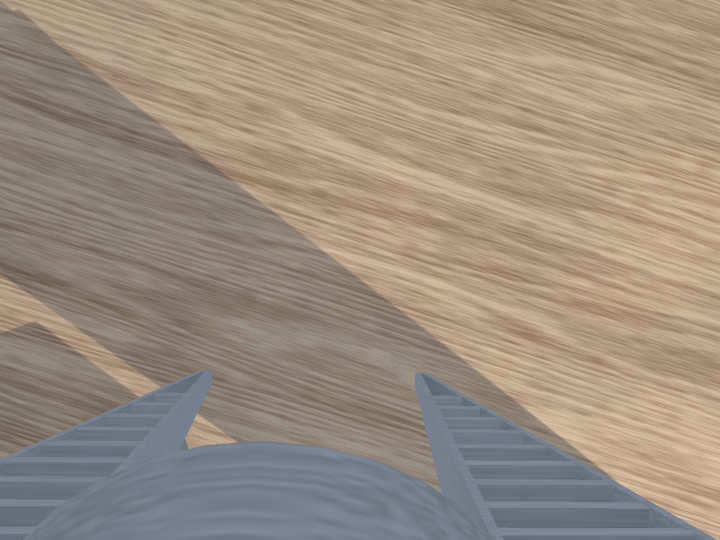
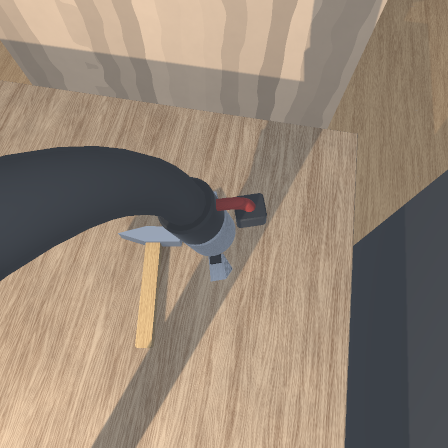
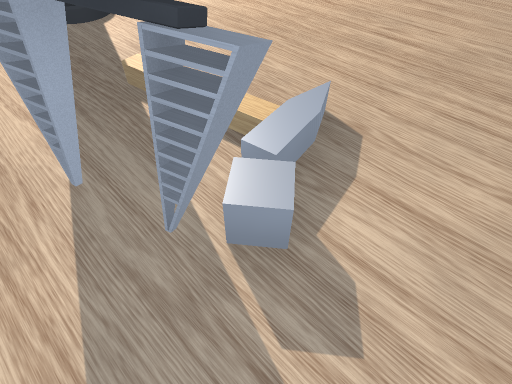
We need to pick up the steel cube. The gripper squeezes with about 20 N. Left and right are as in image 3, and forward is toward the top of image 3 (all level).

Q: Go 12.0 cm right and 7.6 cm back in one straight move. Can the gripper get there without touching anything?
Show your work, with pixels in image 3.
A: Path of the gripper's tip: [121, 205] to [398, 370]
Height above the table: 3.1 cm to 3.1 cm
Nothing is in the way.
Answer: Yes
